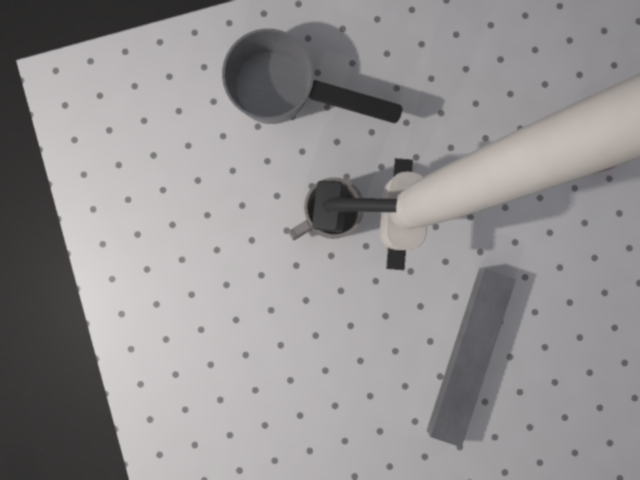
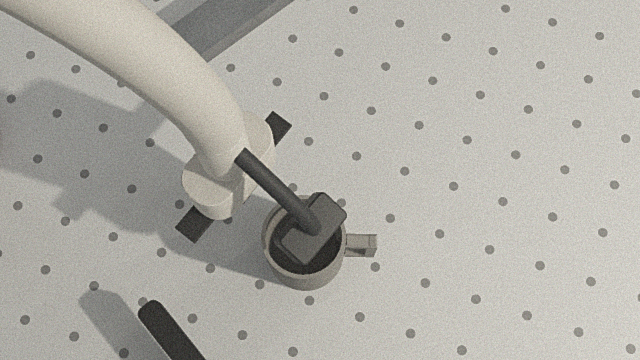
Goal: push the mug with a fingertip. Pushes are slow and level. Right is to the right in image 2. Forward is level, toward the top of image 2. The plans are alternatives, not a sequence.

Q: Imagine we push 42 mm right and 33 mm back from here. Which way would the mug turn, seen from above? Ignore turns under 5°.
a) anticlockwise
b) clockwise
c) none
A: c

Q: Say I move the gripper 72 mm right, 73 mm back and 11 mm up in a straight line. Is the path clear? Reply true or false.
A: false

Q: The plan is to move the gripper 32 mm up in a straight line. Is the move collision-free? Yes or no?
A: Yes

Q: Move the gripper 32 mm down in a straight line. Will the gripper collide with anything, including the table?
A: Yes.

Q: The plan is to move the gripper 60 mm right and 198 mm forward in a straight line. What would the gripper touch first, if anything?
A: Nothing

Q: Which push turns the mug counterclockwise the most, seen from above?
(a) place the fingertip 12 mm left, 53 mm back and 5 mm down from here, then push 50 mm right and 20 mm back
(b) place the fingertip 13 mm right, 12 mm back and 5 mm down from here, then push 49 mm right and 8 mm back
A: (a)
